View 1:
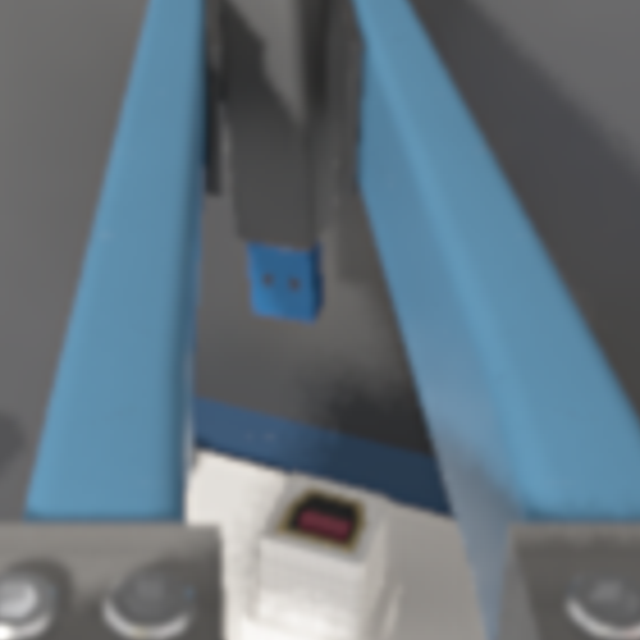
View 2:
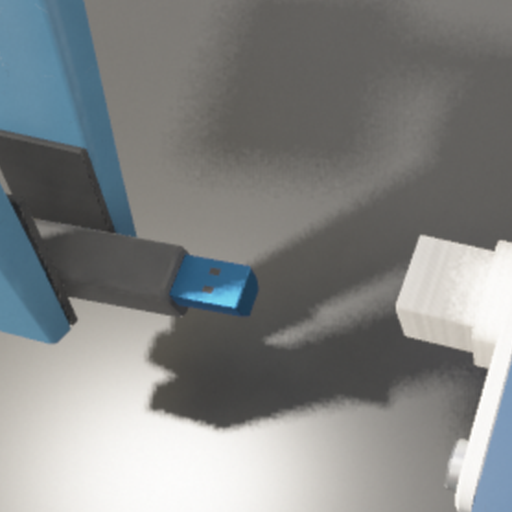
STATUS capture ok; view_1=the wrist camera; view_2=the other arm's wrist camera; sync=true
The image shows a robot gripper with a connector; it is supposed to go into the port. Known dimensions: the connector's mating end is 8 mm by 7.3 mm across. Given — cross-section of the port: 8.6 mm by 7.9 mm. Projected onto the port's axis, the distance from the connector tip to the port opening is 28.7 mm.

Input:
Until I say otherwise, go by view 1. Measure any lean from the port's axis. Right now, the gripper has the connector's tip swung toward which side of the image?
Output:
Right
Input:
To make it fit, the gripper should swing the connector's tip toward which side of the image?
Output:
Left
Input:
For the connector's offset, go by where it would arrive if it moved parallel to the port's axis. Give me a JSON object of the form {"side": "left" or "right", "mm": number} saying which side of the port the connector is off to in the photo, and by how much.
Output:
{"side": "left", "mm": 5.1}
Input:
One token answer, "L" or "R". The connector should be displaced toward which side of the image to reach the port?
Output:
R
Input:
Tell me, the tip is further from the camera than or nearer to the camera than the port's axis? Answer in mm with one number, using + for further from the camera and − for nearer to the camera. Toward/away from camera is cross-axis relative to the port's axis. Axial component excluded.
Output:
6.5
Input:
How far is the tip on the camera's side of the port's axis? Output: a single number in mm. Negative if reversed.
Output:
-6.5
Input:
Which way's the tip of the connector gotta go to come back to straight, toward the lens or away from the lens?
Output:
Toward
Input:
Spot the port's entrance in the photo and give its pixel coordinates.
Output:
(325, 518)
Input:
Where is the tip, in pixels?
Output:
(293, 302)
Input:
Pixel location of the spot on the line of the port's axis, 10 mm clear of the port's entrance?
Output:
(328, 456)
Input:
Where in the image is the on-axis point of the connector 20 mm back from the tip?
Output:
(282, 167)
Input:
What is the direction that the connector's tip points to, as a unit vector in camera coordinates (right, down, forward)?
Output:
[0.10, 0.89, 0.44]
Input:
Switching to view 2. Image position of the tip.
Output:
(249, 295)
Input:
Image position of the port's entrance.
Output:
(413, 286)
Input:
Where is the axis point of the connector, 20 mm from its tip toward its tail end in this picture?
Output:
(139, 274)
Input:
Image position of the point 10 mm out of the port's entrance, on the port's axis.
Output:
(357, 273)
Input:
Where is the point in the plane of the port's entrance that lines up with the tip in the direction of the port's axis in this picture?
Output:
(404, 332)
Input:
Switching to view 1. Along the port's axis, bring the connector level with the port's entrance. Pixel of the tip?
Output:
(287, 481)
